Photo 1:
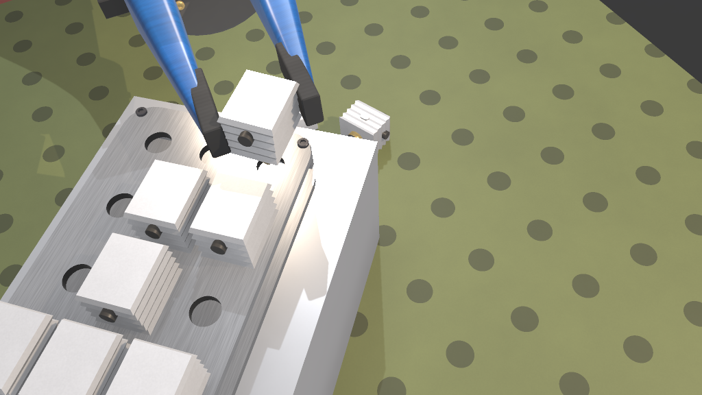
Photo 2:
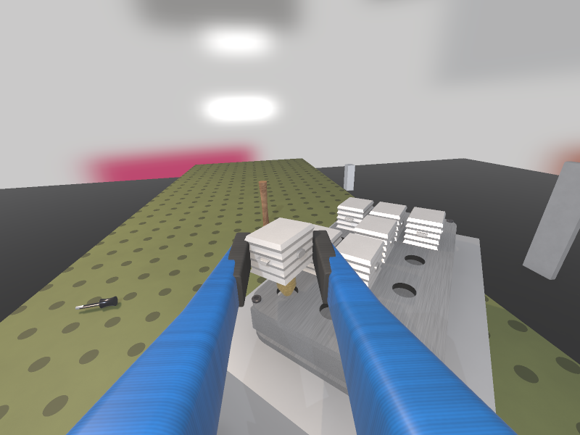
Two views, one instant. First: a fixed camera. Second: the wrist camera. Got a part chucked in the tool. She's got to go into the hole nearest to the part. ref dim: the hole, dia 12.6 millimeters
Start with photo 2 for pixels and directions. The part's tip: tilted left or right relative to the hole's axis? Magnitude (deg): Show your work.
Tip at (287, 293)
30 mm back along its center line: (282, 246)
If it were straight, that would be at (285, 246)
The difference has a component of 3.2 px left
At about 1.93 px/mm, that's 3.2 / 1.93 = 1.7 mm
Its rear end leans asin(1.7 / 30) = 3° that way, so its tip points right
So: Right, 3 degrees
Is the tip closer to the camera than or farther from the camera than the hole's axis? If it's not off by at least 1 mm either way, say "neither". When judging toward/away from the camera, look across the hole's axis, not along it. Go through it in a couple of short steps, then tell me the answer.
Photo 2: tip at (287, 293), hole at (287, 291)
Photo 1: tip at (268, 160), hole at (270, 165)
Let g be the gap along the axis, d the offset away from photo 2's camera, and s the offset to the right in photo 2
s ≈ 0.0 mm
In photo 2 it looks -1.1 mm out along the axis: 0.77 g + 0.64 d = -1.1
In photo 1 it looks 2.5 mm out along the axis: 0.63 g - 0.78 d - 0.07 s = 2.5
Solving: g = 0.7 mm, d = -2.6 mm
So: Closer
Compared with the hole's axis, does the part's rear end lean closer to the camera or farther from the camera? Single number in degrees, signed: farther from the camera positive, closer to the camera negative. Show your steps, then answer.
If it were straight, the part would be seen about 50° from end-on
It's seen about 51° from end-on
Its rear end leans 51 - 50 = 1° farther from the camera, so its tip points closer to the camera
So: 1
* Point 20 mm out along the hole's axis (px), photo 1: (263, 136)
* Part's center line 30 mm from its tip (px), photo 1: (261, 114)
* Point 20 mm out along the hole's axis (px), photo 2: (286, 261)
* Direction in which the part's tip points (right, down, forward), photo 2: [0.09, 0.93, 0.36]
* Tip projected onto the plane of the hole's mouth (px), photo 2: (287, 294)
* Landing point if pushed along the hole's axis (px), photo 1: (269, 161)
